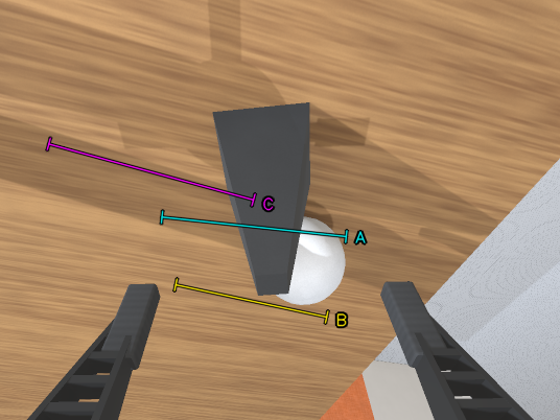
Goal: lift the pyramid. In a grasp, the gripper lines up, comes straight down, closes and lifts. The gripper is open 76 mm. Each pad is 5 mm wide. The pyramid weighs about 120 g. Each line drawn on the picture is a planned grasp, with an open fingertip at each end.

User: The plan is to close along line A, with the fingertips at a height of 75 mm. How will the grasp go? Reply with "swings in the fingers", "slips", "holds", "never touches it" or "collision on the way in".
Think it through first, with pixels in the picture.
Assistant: Open fingertips: (161, 217) and (346, 236)
Way in: clear.
The fingers overlap it by 26 mm from their tips.
Width at the pads: 24 mm
Once gripped, the pads press on it about 15° from head-on.
Weight: about 120 g
Center of mass: (266, 177), 3 mm horizontally from the middle of where it's gripped
The pads can hold that.
Answer: holds
